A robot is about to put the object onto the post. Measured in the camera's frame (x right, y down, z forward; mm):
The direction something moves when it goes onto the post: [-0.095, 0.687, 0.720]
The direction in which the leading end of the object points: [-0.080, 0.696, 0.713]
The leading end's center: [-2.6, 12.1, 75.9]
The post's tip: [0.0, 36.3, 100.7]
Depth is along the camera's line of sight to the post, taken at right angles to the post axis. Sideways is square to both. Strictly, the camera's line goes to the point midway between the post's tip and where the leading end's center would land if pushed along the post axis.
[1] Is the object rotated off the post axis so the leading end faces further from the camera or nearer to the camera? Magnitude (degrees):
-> 1° nearer
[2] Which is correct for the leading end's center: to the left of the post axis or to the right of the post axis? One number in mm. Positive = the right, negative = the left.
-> -5.8
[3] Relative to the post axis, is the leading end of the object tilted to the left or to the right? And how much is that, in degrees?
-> 1° right
